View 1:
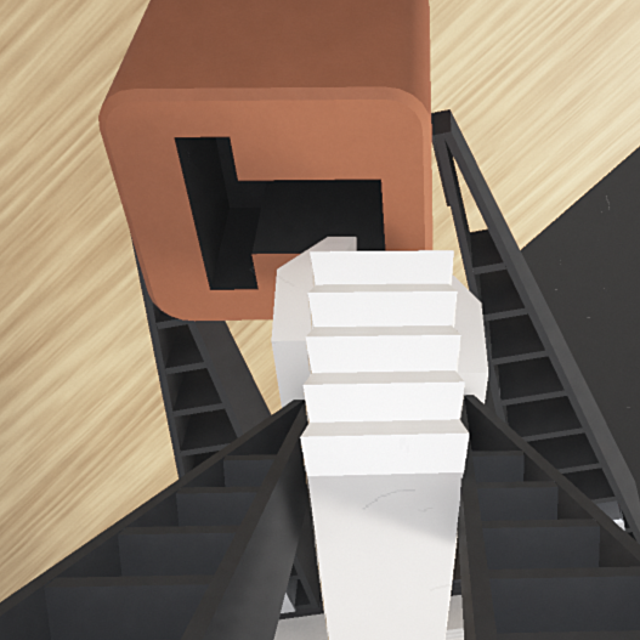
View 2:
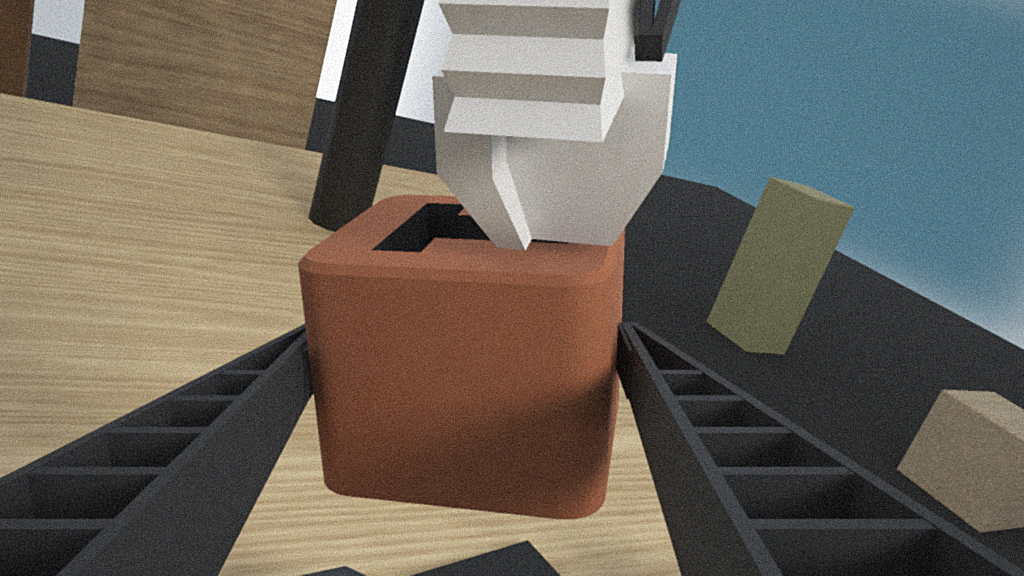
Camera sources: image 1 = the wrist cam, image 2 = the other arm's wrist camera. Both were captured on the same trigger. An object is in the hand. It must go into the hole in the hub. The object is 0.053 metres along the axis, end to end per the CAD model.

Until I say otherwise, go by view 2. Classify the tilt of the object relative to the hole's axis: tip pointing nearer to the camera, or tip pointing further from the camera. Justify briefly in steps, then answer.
If it were straight, the object would be seen about 74° from end-on
It's seen about 67° from end-on
Its tail end leans 74 - 67 = 7° nearer to the camera, so its tip points further from the camera
=> further

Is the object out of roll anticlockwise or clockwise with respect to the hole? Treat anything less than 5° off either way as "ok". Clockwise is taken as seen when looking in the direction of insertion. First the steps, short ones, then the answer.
Across its tip, its midline runs from (510, 226) to (615, 235)
Matched to the hole, that would run from (509, 227) to (615, 235)
So it's rolled about 2° clockwise
=> ok

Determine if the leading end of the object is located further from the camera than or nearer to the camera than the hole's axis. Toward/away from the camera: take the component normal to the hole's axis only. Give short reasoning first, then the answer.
View 2: tip at (561, 231), hole at (485, 227)
View 1: tip at (381, 272), hole at (288, 218)
Let g be the gap along the axis, d the offset away from view 2's camera, and s the offset to the right in view 2
s ≈ 12.2 mm
In view 2 it looks -0.9 mm out along the axis: 0.96 g + 0.28 d - 0.01 s = -0.9
In view 1 it looks 5.9 mm out along the axis: 0.62 g - 0.72 d - 0.33 s = 5.9
Solving: g = 2.6 mm, d = -11.6 mm
=> nearer

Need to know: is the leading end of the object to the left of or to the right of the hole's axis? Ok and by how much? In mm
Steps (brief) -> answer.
Tip at (561, 231), hole at (485, 227)
Gap along the axis ≈ 2.6 mm
Pushed straight in, it lands at (561, 247)
Its miss has a component of 75.6 px to the right
Scale that way ≈ 6.19 px/mm
Offset = 75.6 / 6.19 = 12.2 mm
=> right, 12.2 mm

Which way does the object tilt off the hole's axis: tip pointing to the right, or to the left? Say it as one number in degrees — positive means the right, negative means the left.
-1
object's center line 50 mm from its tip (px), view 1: (386, 558)
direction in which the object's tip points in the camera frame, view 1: [-0.06, -0.77, 0.63]
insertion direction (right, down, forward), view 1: [-0.02, -0.70, 0.71]
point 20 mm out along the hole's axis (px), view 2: (482, 106)
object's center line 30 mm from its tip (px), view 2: (567, 26)
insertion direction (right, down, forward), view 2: [0.02, 0.94, 0.35]
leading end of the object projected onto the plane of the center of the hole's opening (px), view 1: (382, 262)

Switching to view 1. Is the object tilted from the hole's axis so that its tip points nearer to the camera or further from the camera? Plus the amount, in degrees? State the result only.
nearer, 6°

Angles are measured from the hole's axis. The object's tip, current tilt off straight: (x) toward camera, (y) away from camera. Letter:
x
